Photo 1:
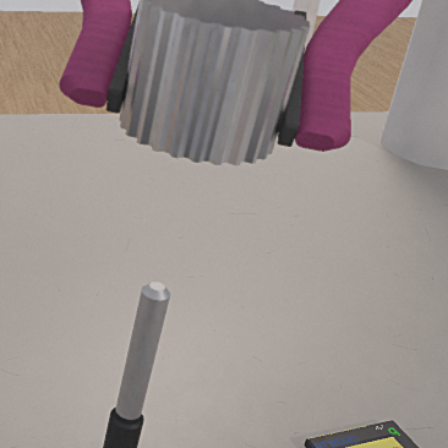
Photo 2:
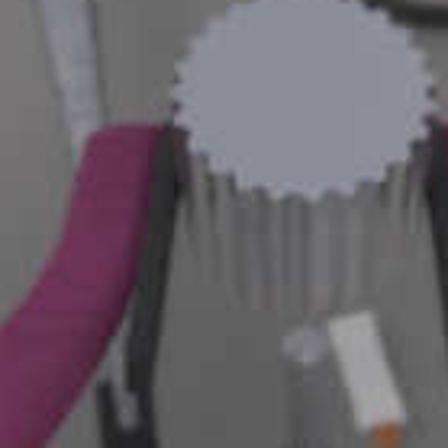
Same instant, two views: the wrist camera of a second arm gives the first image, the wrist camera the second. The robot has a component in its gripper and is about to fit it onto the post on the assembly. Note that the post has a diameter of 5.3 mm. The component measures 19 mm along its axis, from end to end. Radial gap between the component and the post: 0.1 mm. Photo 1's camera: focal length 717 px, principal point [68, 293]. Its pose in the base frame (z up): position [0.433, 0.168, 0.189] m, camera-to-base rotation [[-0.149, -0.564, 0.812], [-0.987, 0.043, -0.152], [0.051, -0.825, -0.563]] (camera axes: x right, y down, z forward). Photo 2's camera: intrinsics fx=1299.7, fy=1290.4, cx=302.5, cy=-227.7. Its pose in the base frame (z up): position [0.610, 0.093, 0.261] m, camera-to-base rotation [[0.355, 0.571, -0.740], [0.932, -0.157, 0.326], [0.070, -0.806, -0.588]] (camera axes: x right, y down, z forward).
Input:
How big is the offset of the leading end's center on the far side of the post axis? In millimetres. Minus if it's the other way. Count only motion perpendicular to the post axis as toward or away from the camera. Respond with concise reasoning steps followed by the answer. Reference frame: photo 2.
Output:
Photo 2: leading end at [303, 206], post at [307, 336]
Photo 1: leading end at [195, 133], post at [157, 286]
Let g be the gap along the axis, d the offset away from photo 2's camera, and s the offset to the right in photo 2
s ≈ -0.4 mm
In photo 2 it looks 12.3 mm out along the axis: 0.48 g + 0.88 d = 12.3
In photo 1 it looks 25.2 mm out along the axis: 0.85 g - 0.52 d = 25.2
Solving: g = 28.6 mm, d = -1.6 mm
So: -1.6
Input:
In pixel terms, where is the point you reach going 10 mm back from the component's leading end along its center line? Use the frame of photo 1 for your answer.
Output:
[210, 70]
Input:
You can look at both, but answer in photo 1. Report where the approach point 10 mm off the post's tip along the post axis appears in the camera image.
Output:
[168, 237]
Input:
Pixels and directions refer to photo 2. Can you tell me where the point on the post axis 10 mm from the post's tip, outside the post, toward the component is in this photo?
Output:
[307, 290]
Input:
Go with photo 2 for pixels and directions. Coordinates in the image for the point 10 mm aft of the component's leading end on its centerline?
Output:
[303, 146]
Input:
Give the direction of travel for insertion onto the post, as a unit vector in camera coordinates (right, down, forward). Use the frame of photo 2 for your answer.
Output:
[0.00, 0.79, 0.61]
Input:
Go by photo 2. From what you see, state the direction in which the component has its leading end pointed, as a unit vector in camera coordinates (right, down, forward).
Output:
[0.00, 0.79, 0.61]
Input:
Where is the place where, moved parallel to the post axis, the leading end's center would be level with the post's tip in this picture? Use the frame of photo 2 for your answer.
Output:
[303, 349]
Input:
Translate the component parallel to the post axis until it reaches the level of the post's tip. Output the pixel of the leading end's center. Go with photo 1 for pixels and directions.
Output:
[160, 282]
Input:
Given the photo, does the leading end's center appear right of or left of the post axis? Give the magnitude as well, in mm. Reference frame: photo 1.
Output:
0.4 mm right
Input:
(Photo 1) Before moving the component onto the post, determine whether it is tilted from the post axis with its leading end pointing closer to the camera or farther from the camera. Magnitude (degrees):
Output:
0 degrees
